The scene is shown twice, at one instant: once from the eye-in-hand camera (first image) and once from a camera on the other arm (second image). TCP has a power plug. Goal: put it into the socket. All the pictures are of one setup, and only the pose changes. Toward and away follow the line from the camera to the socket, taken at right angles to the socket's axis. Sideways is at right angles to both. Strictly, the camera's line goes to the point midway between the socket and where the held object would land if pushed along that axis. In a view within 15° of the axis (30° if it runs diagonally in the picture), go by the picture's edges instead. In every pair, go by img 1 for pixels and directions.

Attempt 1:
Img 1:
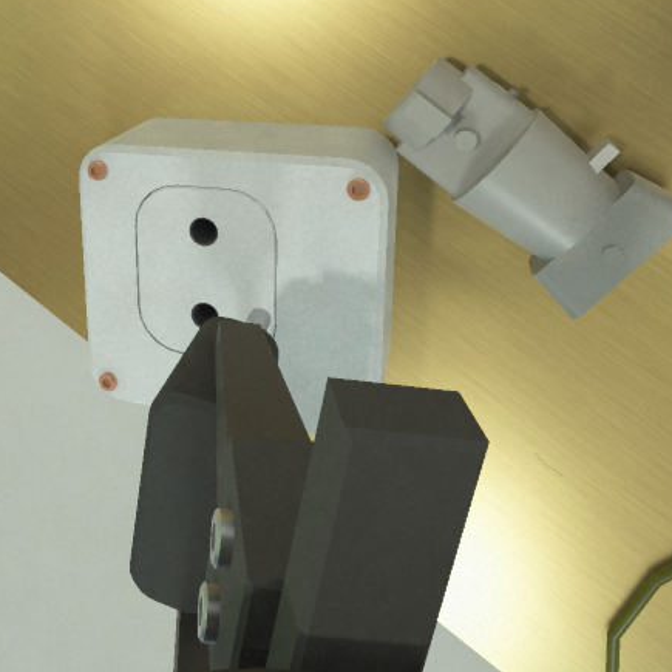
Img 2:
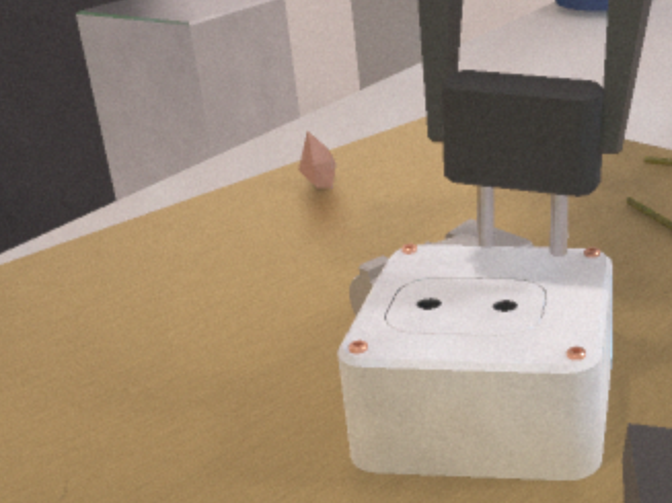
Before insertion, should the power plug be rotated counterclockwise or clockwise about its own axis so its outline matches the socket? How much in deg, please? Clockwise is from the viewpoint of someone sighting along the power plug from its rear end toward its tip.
9° counterclockwise

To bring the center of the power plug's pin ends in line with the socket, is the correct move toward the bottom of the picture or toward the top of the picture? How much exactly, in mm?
12.1 mm up

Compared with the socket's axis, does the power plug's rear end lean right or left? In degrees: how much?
0°

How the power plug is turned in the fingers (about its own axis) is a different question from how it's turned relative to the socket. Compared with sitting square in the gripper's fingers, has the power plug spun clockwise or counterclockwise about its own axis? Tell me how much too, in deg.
0°

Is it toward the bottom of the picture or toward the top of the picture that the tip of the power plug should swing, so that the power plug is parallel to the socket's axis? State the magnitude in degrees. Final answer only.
2° down

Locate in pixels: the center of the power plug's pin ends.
[253, 358]

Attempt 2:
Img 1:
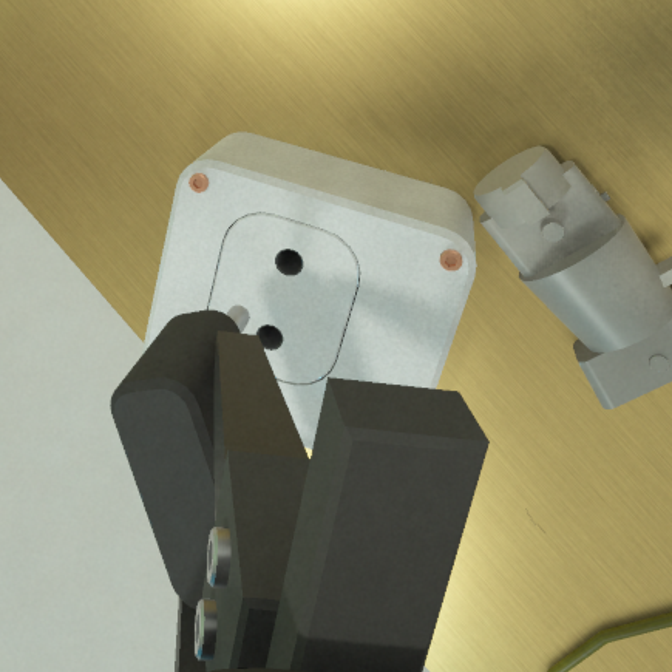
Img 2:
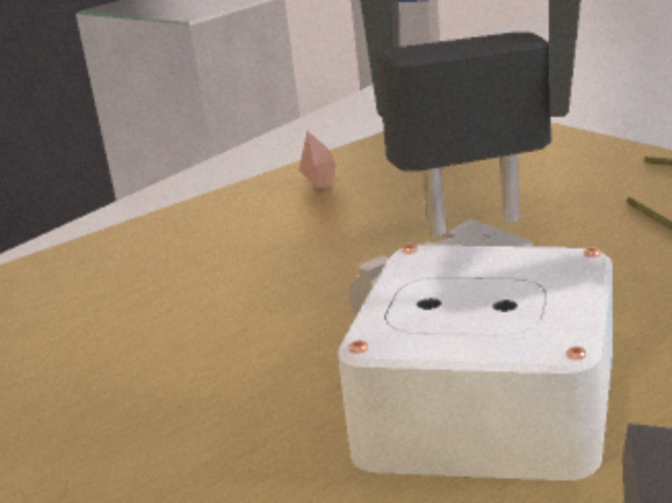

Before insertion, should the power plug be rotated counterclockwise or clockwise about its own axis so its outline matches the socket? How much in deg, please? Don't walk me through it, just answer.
31° clockwise

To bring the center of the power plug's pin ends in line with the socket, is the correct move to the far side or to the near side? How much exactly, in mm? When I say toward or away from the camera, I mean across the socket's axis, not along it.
2.9 mm to the near side

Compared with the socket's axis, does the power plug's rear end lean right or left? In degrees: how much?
0°

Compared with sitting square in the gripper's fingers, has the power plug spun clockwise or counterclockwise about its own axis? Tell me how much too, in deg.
27° counterclockwise

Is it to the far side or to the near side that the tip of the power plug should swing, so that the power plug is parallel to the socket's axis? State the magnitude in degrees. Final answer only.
0°

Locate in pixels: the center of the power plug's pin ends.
[253, 358]

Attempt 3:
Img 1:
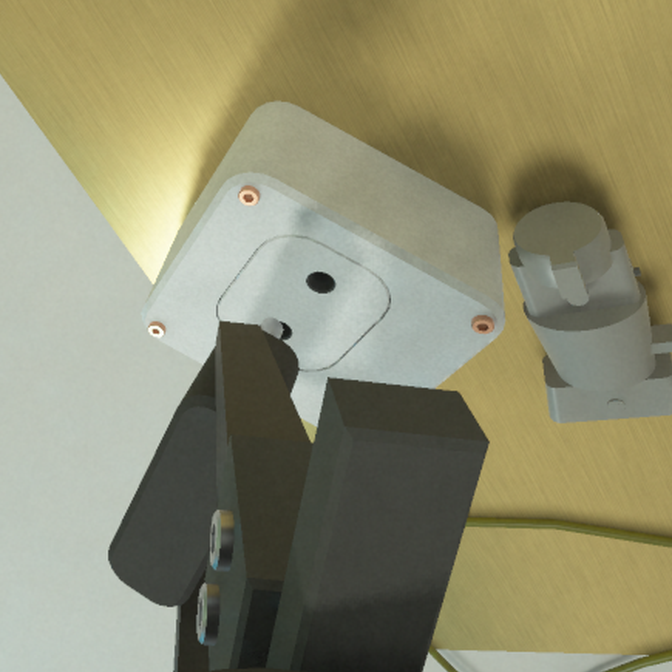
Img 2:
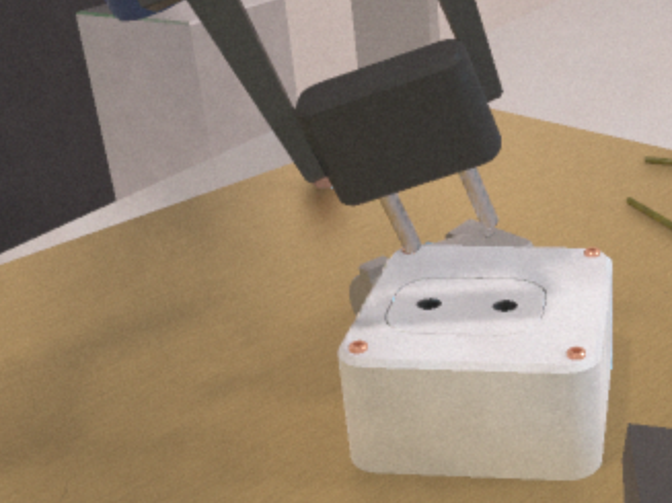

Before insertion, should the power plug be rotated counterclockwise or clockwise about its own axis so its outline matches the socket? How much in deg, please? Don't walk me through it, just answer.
8° clockwise

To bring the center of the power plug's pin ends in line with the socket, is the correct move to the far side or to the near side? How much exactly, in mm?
3.3 mm to the far side

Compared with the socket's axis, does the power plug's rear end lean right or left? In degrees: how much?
6° left

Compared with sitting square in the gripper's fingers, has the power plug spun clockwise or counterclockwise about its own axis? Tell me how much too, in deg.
15° clockwise

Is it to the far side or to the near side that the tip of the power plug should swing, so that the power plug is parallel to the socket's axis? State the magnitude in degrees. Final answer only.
19° to the near side

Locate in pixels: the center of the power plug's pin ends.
[252, 364]

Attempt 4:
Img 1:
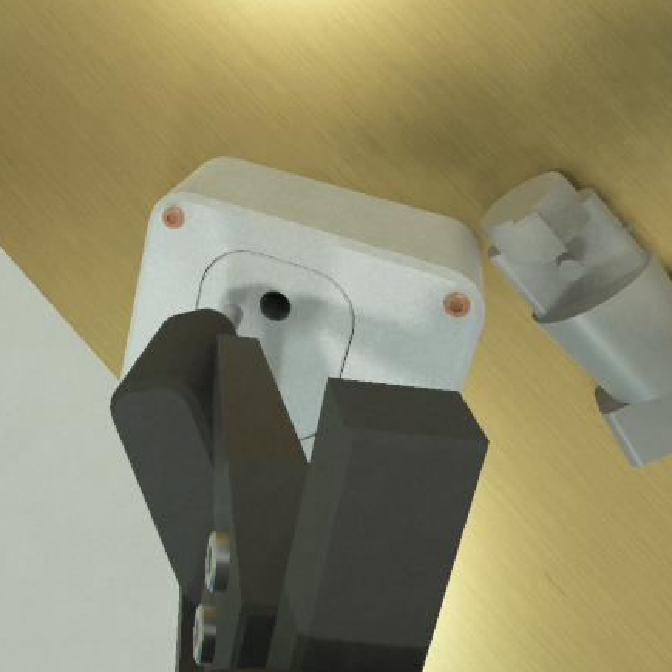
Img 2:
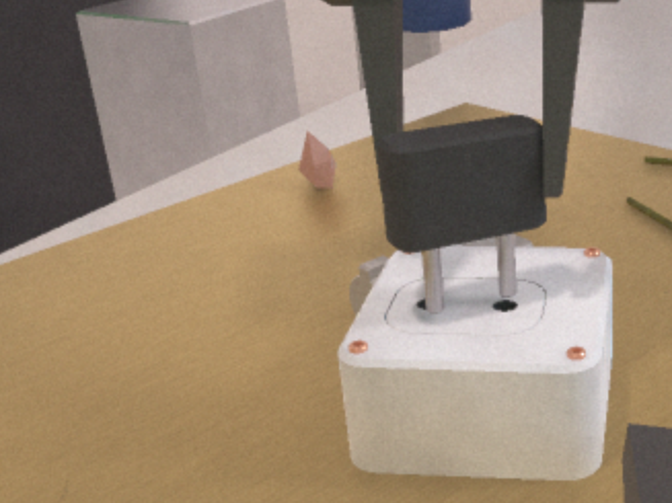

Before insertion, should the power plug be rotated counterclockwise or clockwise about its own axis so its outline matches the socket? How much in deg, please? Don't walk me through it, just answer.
32° clockwise

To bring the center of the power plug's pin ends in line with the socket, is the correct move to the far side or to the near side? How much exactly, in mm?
2.2 mm to the near side

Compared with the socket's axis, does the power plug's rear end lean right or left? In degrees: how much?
2° right

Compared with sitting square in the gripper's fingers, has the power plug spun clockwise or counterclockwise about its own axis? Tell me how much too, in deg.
29° counterclockwise

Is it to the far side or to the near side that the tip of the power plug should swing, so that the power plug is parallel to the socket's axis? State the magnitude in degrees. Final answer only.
1° to the near side

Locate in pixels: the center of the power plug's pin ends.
[249, 356]

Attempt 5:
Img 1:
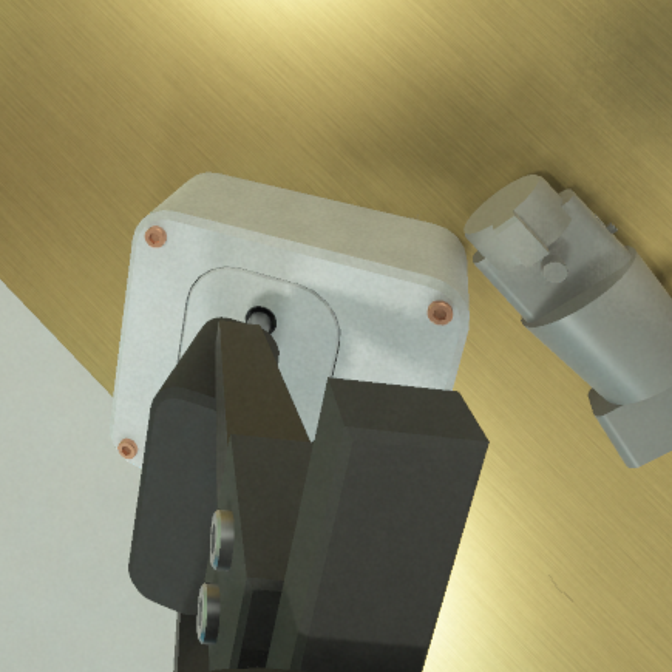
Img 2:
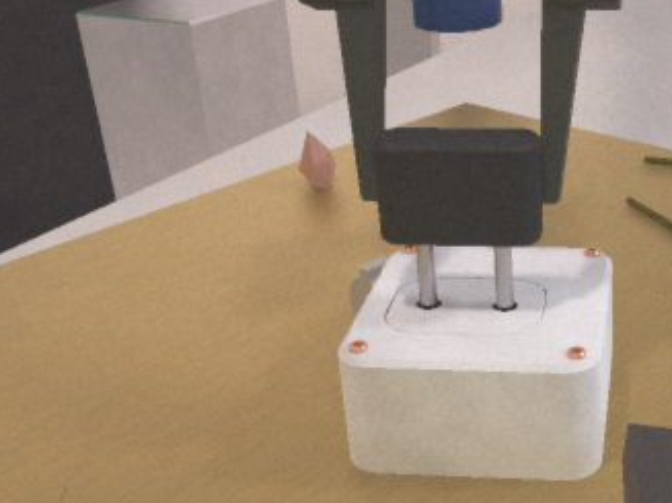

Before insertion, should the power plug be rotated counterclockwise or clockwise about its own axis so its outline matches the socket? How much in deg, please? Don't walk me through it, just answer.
0°

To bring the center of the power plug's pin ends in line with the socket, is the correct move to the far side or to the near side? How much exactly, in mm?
0.0 mm

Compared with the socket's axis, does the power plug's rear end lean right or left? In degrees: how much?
0°

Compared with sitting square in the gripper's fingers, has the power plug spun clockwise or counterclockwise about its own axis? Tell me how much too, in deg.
0°

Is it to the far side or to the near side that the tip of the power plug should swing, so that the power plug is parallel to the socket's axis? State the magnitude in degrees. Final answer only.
0°

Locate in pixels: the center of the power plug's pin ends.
[252, 364]
